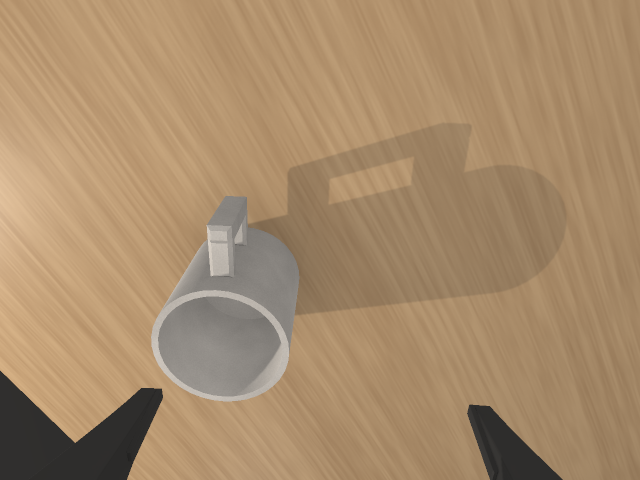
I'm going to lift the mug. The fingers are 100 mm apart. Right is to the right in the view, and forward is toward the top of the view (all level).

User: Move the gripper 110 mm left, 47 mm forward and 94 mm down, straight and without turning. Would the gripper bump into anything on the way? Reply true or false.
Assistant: false
